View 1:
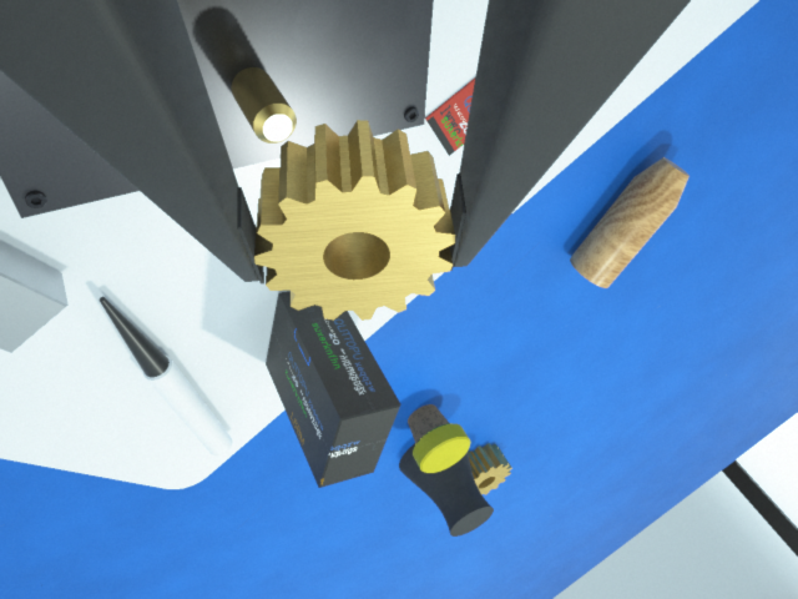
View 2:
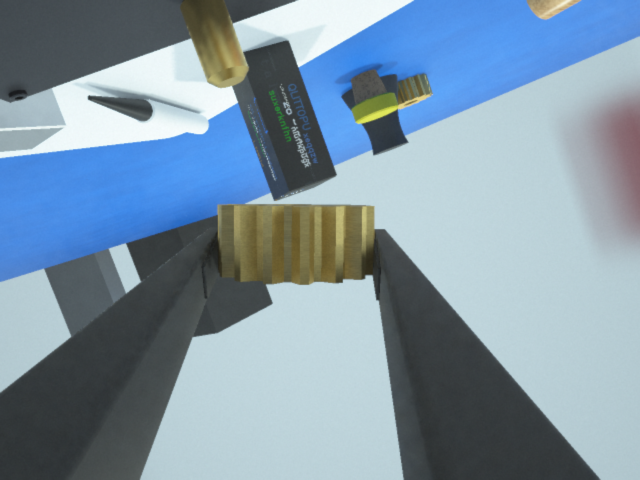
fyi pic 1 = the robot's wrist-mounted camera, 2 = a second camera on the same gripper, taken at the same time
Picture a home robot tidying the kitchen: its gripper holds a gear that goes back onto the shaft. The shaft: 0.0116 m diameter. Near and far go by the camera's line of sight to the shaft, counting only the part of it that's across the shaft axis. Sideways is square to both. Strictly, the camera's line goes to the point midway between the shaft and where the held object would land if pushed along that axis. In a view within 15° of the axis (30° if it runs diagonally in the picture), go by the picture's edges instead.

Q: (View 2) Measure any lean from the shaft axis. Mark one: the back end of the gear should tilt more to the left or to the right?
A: right

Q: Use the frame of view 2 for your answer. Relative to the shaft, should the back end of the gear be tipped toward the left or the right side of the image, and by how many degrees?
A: Toward the right side, 20 degrees

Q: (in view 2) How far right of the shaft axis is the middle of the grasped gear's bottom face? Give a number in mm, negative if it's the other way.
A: 5.3

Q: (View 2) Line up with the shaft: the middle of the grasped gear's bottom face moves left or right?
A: Left

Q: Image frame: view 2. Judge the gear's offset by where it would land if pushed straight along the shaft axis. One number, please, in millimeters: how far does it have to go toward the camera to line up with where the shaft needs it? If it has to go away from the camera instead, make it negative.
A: -1.9 mm

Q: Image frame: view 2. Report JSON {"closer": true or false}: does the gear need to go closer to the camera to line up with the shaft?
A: {"closer": false}

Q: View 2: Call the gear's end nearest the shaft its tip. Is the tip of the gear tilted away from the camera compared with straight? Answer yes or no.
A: no

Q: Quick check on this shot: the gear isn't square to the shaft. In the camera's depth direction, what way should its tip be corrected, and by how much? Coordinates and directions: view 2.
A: Away from the camera, 2°
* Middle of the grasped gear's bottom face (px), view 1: [352, 199]
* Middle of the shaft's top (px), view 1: [277, 127]
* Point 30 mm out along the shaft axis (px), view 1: [320, 194]
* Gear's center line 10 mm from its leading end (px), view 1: [354, 230]
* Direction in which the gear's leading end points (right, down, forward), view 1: [-0.10, -0.75, 0.65]
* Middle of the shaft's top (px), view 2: [230, 82]
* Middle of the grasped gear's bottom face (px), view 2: [296, 205]
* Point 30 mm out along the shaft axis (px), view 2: [269, 188]
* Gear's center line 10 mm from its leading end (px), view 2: [296, 242]
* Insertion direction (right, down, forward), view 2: [-0.34, -0.94, -0.06]
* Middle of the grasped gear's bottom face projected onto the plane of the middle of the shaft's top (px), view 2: [248, 74]
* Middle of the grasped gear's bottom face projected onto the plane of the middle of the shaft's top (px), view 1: [296, 117]
